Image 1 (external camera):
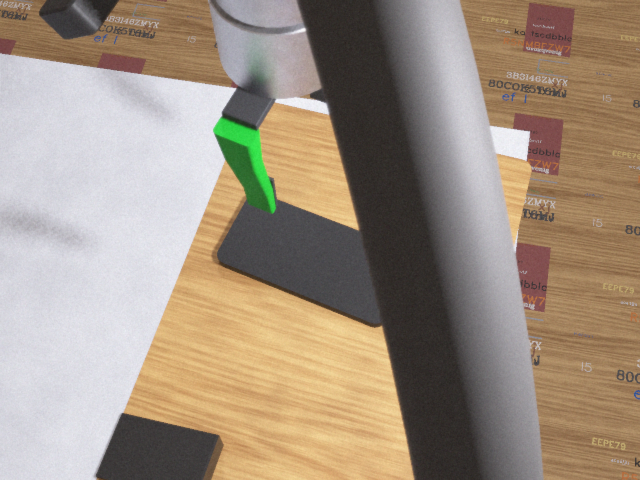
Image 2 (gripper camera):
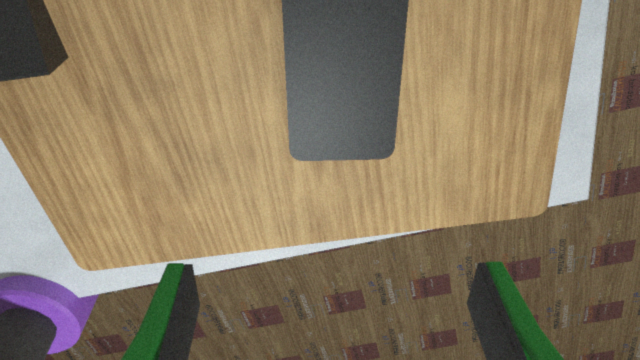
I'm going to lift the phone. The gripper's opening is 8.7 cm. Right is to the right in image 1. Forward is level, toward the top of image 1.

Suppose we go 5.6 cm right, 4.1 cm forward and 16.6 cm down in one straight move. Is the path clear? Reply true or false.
true
